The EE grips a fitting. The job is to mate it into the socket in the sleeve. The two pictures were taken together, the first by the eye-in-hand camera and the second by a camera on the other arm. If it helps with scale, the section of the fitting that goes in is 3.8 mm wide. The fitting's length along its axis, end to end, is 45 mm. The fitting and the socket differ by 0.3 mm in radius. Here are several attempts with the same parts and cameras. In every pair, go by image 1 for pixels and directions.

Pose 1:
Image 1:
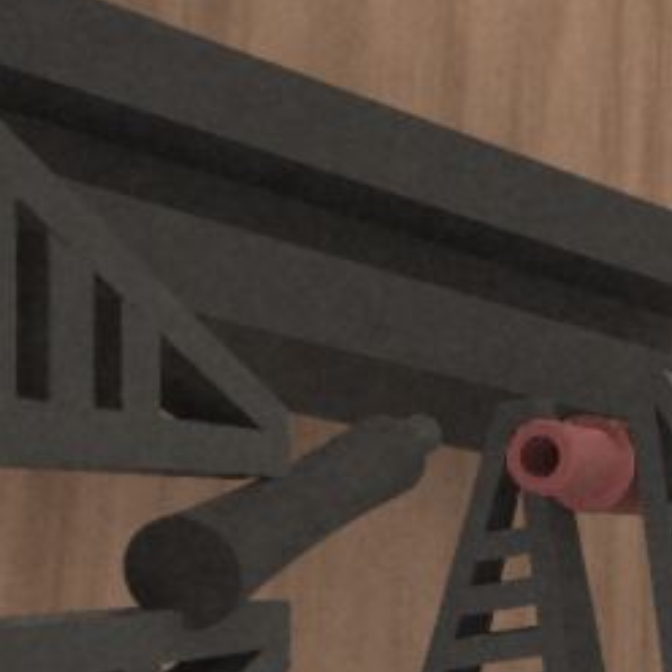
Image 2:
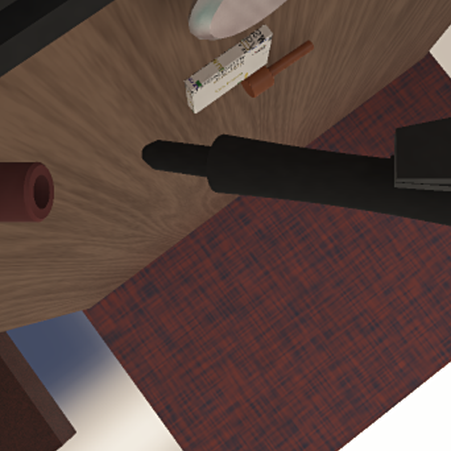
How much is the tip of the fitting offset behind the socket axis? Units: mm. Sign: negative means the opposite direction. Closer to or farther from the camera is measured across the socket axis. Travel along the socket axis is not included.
+5.3
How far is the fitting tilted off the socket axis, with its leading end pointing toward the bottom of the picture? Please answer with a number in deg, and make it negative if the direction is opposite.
-14
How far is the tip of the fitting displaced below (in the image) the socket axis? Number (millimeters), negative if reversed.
-0.8
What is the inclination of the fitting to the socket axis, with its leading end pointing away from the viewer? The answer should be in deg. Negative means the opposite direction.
+13
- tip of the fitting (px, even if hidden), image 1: [426, 431]
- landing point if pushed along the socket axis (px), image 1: [492, 441]

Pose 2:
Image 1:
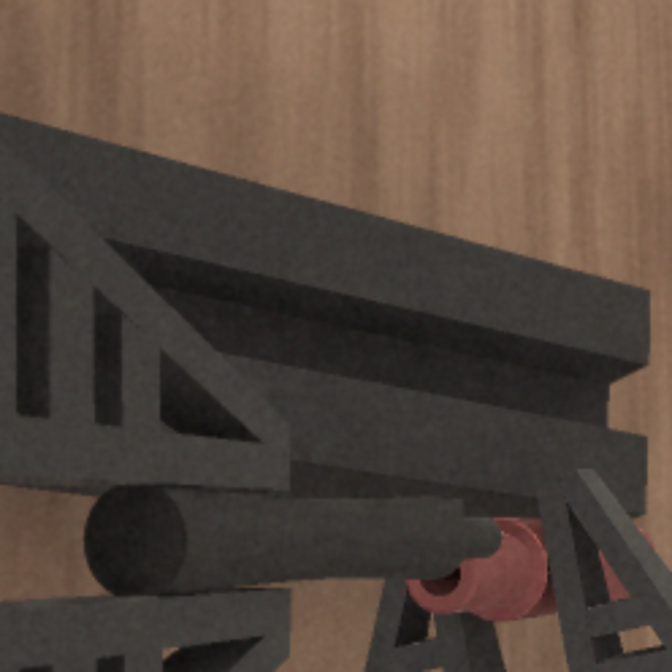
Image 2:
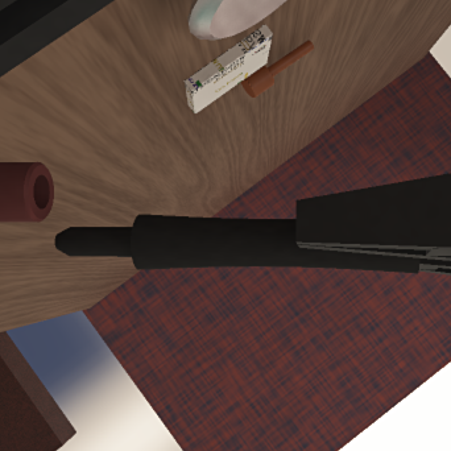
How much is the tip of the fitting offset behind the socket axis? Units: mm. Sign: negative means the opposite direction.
-5.9
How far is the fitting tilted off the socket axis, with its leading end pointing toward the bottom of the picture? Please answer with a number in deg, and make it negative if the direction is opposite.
0
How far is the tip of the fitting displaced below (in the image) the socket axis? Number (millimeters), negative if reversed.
-3.1
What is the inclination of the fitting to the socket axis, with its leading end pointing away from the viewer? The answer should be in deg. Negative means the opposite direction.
0
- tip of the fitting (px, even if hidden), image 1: [491, 537]
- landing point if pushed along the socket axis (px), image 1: [497, 537]

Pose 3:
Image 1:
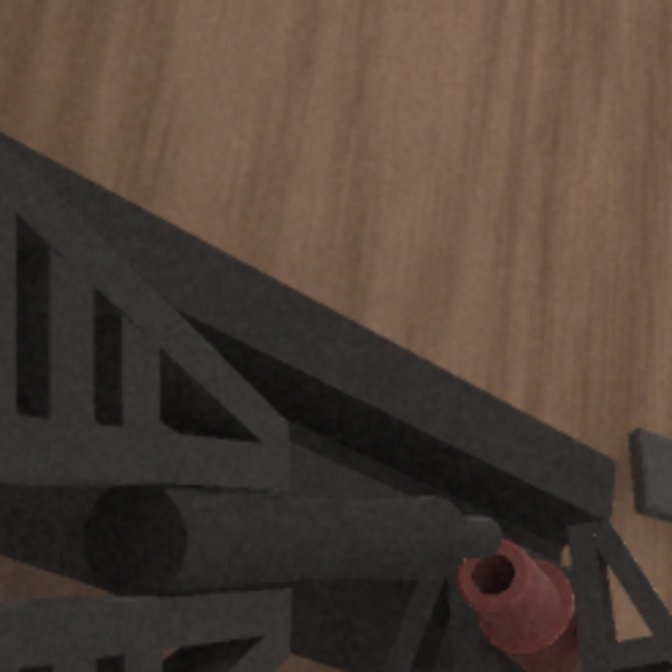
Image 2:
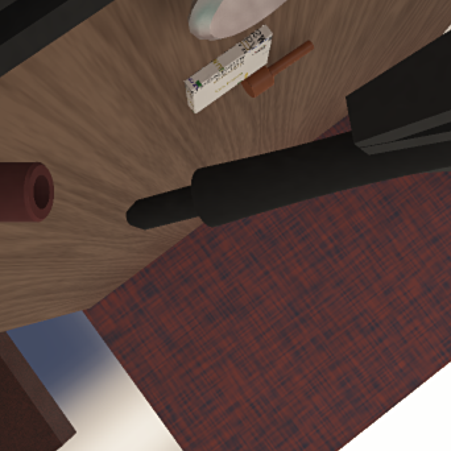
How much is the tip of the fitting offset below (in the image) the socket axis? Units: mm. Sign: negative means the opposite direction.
-0.1
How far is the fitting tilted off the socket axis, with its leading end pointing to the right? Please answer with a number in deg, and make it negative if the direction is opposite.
+10
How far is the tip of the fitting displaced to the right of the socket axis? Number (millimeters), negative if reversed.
+3.2
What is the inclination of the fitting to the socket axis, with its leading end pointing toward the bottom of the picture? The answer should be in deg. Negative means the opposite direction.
-18
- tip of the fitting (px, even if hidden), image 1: [491, 537]
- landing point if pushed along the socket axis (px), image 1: [525, 573]

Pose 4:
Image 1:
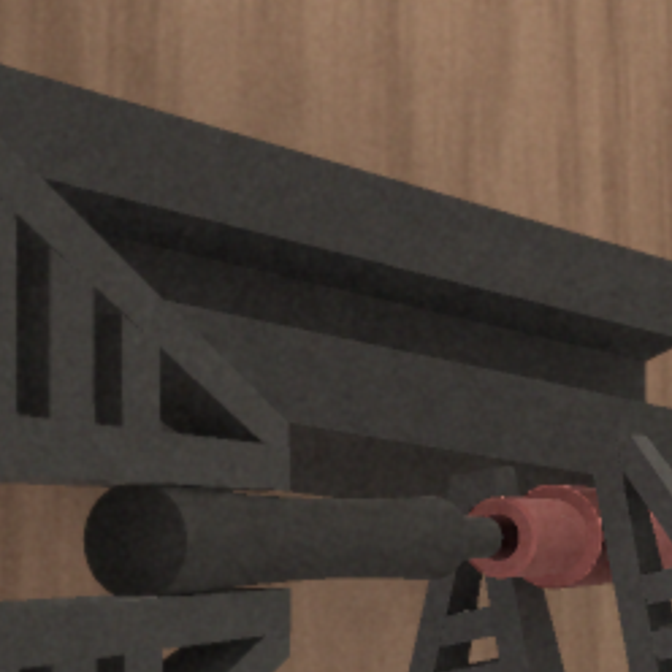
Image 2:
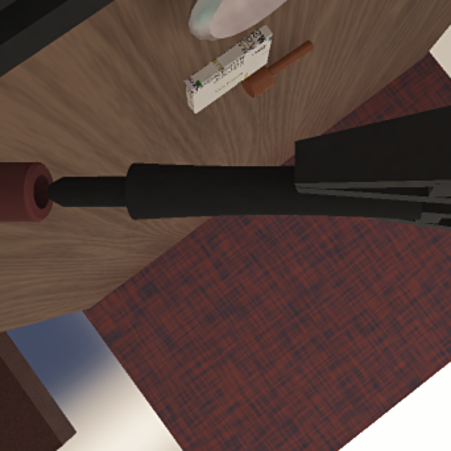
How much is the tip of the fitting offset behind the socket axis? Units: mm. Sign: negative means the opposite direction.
0.0
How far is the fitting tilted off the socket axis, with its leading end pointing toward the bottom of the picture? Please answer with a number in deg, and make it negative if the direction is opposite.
0
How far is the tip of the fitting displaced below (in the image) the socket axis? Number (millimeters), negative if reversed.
0.0
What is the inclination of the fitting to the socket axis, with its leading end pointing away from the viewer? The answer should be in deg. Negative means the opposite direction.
0
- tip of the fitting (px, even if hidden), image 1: [491, 537]
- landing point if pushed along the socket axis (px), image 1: [497, 537]

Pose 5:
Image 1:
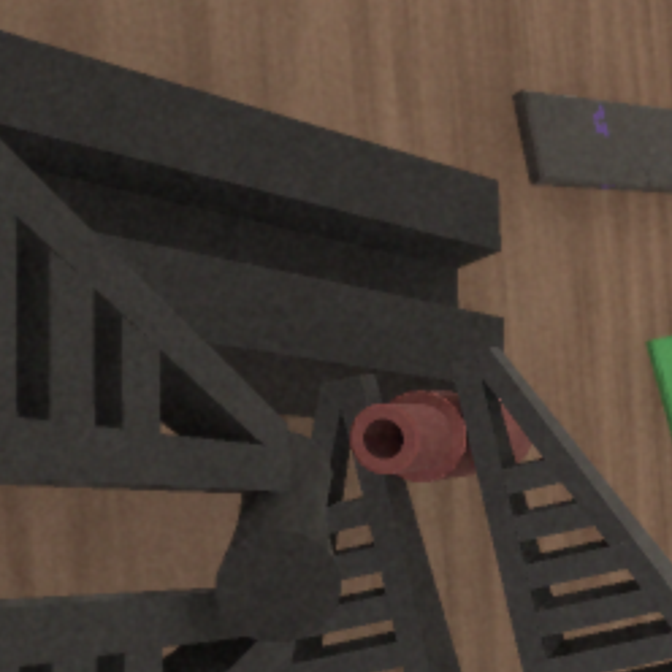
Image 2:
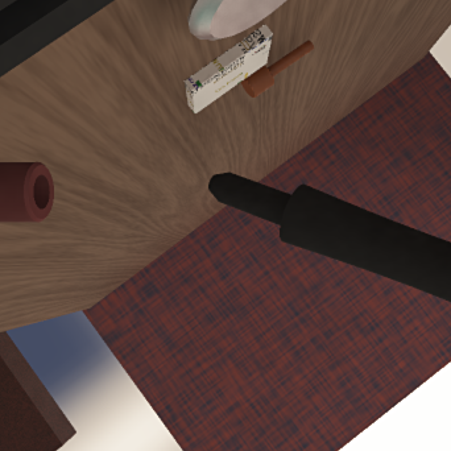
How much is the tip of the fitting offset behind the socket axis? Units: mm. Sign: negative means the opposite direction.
+0.9
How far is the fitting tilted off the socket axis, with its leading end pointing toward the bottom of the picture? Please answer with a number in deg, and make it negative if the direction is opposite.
-10
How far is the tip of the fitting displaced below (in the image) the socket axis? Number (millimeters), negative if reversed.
+0.4
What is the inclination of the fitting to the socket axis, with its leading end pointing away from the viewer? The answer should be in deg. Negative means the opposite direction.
+21
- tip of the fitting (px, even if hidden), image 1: [287, 448]
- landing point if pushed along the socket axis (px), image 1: [375, 443]
